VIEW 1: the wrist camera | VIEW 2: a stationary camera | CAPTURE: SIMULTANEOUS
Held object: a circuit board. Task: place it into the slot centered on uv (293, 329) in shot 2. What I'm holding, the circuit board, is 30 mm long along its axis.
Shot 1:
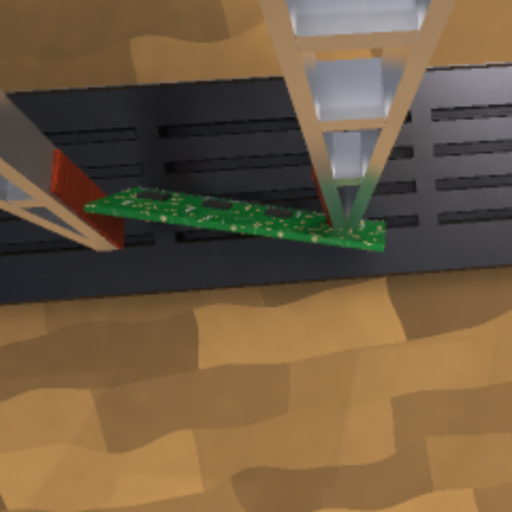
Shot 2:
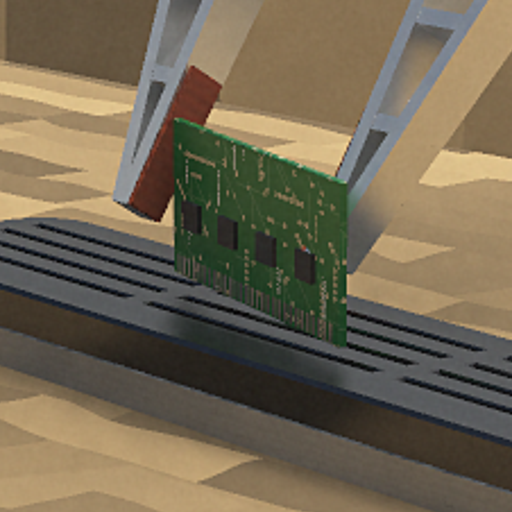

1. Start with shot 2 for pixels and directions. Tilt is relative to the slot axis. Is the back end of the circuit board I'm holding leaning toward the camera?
Yes.
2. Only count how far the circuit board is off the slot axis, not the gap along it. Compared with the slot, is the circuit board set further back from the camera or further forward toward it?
Further back
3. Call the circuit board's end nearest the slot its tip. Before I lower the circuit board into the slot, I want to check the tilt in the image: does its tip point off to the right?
Yes
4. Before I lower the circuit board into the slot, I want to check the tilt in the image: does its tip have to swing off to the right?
No
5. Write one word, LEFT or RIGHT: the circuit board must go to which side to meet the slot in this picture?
RIGHT
